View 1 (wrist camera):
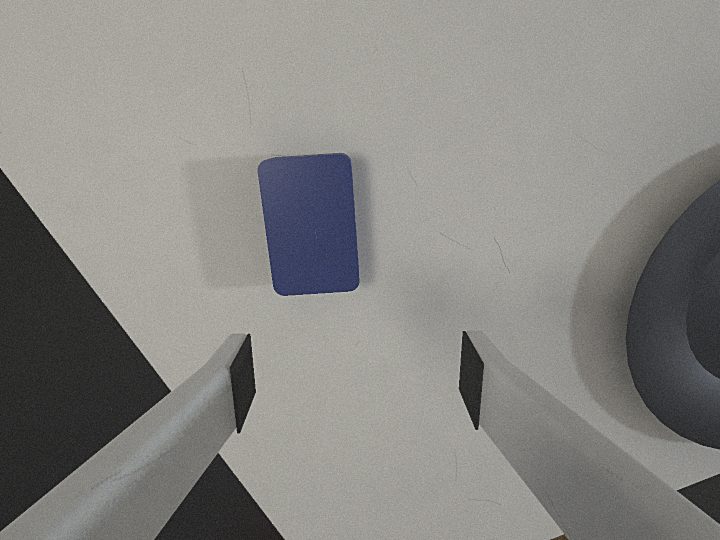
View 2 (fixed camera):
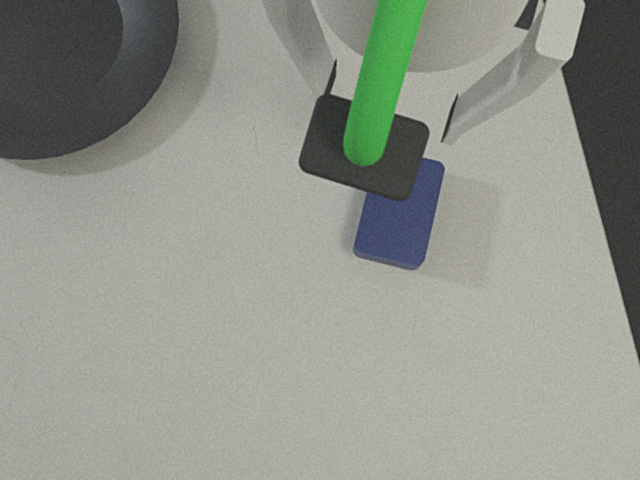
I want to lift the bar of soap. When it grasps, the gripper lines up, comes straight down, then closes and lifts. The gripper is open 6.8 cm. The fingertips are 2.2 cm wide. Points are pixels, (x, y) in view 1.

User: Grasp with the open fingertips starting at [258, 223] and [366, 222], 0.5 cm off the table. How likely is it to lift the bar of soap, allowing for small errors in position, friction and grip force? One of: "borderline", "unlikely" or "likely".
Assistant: likely
